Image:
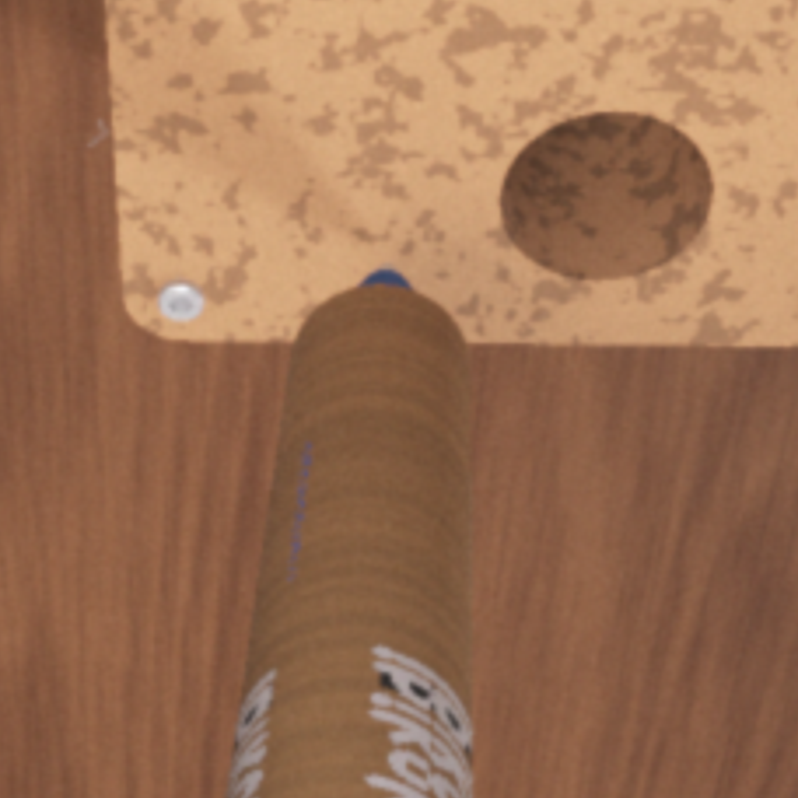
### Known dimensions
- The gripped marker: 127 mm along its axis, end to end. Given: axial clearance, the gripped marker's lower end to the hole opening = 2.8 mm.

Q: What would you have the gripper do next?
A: Tilt the gripped marker's back end 16 degrees farther from the camera, pivoting on its leading end. Move the gripped marker 20.5 mm right and 3.9 mm closer to the camera. Then push it straight in.
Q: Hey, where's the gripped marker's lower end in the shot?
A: (387,269)
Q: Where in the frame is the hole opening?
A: (606,198)
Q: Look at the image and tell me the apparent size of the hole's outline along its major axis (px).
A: 215
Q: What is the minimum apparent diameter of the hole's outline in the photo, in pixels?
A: 167
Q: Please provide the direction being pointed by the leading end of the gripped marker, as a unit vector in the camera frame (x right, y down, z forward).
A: [0.05, -0.48, 0.88]
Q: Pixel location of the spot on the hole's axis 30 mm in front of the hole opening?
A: (634,423)
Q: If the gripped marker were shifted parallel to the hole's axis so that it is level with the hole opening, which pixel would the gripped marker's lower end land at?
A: (386,250)
